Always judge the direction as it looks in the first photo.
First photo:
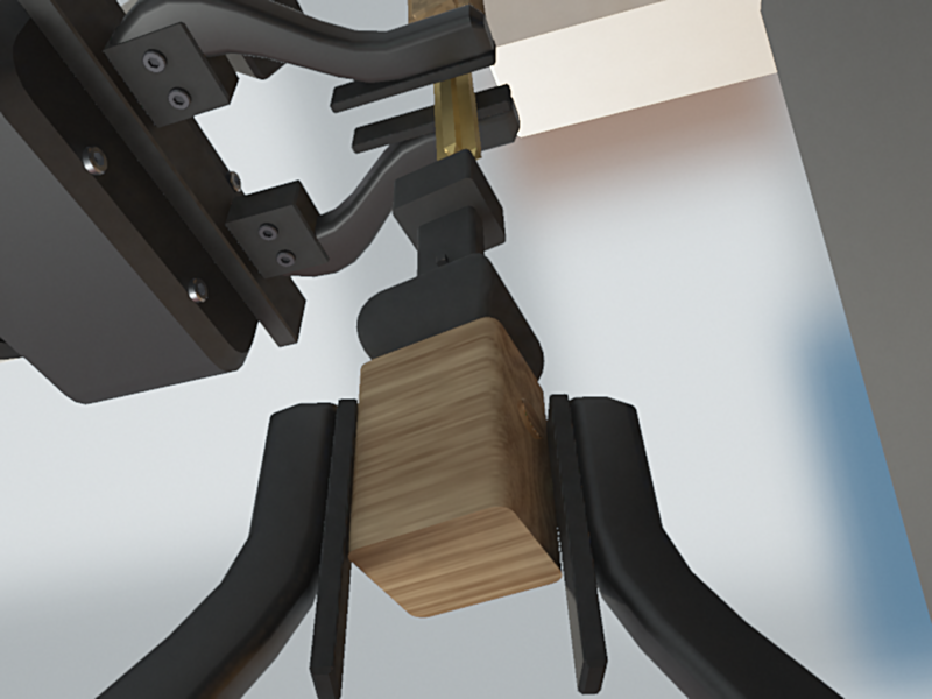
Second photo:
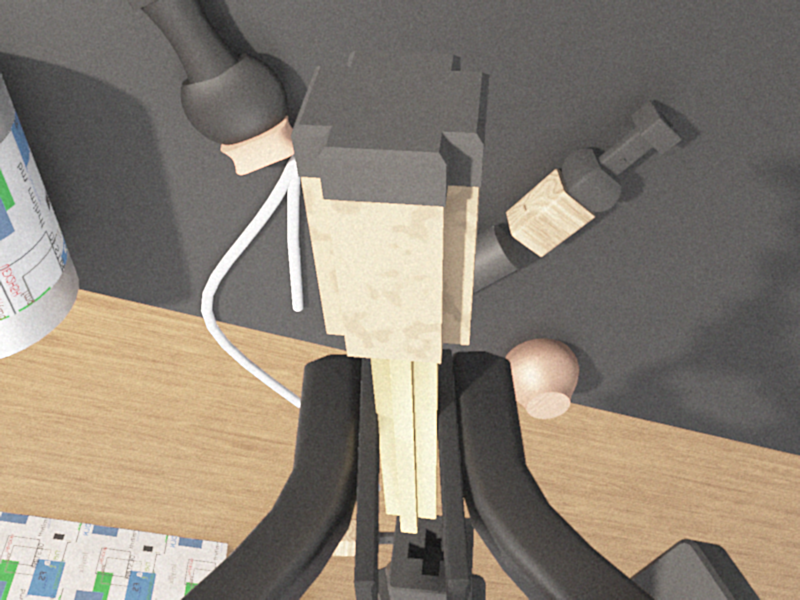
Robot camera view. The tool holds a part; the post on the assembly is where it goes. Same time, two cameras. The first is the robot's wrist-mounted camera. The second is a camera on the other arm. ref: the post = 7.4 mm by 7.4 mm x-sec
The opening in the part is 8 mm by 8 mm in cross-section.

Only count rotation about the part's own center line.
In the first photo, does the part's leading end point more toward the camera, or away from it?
Away
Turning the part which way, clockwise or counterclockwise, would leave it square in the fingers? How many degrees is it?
Clockwise, 26°
